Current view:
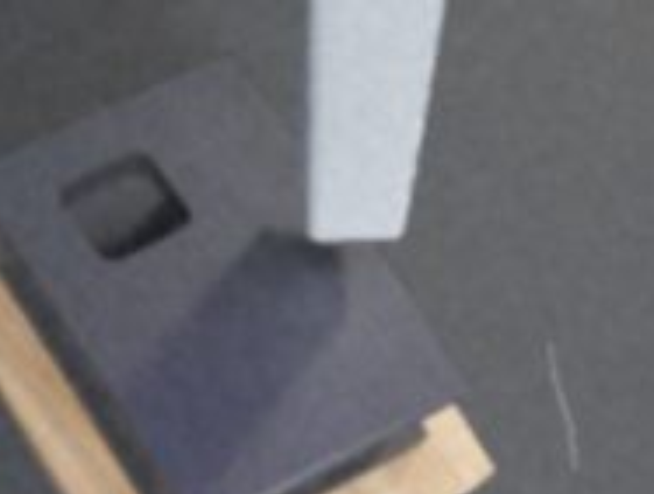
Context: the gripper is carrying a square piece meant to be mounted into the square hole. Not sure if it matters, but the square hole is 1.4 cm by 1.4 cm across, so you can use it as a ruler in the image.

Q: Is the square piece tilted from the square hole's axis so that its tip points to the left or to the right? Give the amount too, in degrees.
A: Right, 8 degrees
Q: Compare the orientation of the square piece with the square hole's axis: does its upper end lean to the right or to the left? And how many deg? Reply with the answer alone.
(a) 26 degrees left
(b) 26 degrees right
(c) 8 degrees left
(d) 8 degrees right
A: c
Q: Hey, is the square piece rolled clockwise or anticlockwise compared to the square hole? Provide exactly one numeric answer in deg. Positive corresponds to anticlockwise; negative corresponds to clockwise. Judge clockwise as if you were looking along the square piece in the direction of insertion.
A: -28
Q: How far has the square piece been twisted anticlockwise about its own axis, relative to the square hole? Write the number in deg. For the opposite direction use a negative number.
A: -28
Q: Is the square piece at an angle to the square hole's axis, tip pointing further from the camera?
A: Yes
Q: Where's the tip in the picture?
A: [351, 197]
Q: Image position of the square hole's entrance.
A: [125, 205]
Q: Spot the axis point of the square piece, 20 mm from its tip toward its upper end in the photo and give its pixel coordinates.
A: [357, 115]
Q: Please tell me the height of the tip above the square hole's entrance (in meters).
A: 0.0066 m
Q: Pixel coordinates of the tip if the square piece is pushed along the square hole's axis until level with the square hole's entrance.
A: [342, 220]
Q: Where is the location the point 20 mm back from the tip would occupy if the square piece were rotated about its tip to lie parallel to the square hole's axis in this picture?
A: [383, 115]
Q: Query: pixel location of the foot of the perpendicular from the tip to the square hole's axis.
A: [125, 181]
